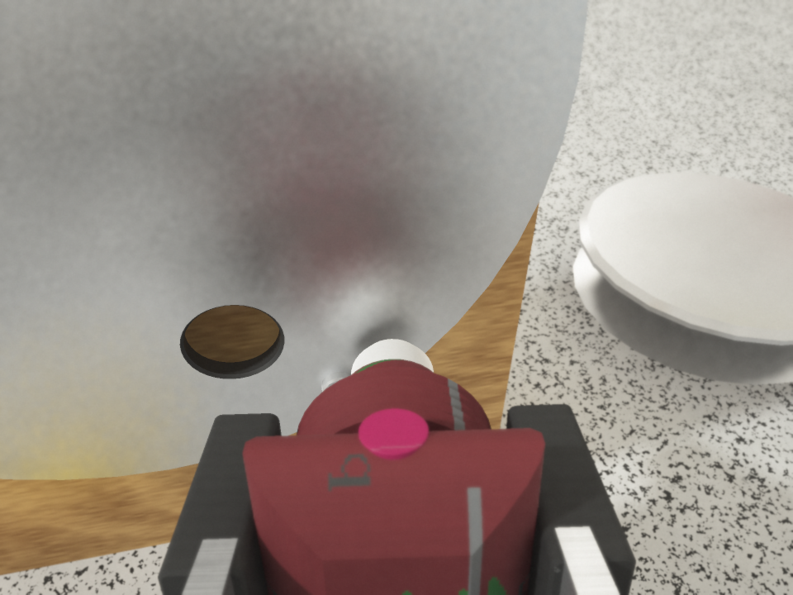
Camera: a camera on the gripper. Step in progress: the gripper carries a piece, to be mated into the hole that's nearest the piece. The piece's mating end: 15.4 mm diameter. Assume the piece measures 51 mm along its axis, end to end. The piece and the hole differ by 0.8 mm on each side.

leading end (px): (392, 367)
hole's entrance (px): (233, 343)
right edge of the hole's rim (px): (280, 335)
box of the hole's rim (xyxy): [183, 307, 281, 376]
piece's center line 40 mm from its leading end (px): (396, 535)
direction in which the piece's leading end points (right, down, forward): [-0.02, -0.47, 0.88]
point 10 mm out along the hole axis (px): (234, 384)
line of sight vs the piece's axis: 34.3°
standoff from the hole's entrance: 4.1 mm

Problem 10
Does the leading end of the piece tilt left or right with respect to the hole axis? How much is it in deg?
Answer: right, 10.4°

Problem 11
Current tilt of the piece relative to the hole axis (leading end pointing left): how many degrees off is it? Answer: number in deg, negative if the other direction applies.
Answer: -10.4

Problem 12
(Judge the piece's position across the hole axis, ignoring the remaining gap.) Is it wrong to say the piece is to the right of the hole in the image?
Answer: No

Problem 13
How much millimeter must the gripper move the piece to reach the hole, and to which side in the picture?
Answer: 27.9 mm to the left

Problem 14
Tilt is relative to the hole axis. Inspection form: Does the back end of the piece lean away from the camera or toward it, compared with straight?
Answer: The back end leans 13.1° toward the camera.

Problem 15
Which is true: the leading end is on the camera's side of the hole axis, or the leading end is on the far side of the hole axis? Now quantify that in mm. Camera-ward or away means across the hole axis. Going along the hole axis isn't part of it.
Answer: far side, 9.4 mm
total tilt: 16.7°
